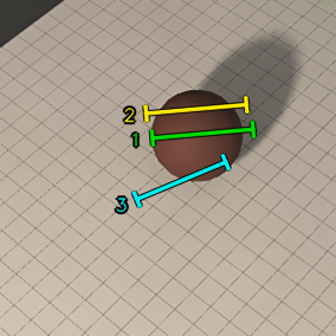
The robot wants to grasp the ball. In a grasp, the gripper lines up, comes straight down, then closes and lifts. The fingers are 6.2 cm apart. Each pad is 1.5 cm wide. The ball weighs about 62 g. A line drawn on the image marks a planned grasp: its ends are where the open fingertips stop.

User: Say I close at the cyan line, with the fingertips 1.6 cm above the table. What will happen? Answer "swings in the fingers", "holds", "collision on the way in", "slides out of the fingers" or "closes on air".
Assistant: collision on the way in
